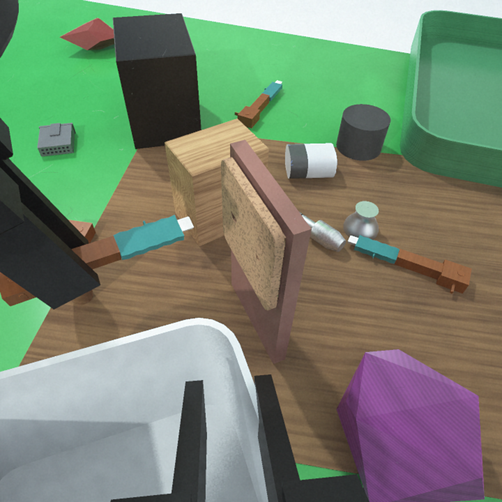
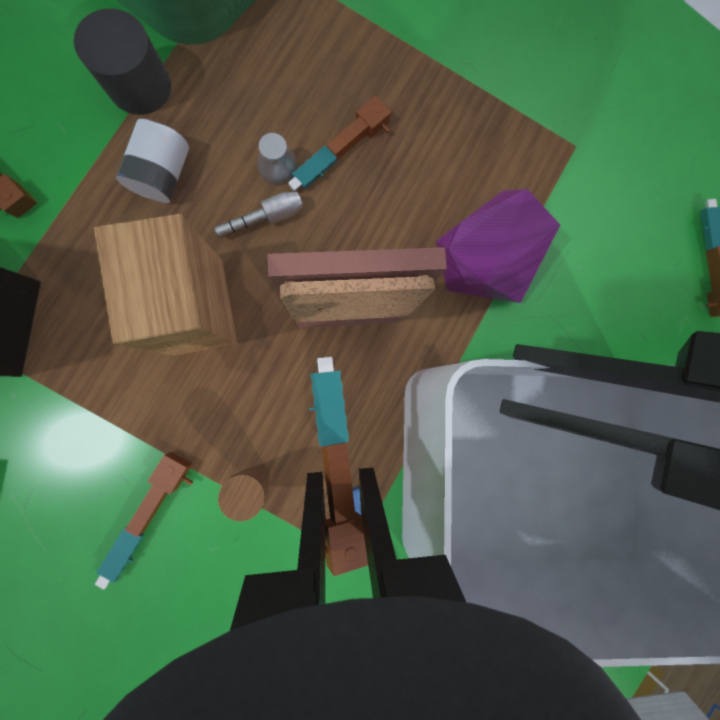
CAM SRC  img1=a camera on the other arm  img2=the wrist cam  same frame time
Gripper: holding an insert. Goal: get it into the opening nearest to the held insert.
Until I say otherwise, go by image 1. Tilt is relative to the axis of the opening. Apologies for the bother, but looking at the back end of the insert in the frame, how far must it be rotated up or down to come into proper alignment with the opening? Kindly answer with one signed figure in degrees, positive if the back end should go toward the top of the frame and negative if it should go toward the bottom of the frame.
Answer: +2°
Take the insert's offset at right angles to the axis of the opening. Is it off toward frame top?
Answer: Yes
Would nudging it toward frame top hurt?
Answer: Yes
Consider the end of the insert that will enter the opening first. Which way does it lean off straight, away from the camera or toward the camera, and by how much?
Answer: Away from the camera, 3°
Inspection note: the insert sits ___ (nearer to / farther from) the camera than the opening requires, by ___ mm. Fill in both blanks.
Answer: Nearer to, 1.2 mm
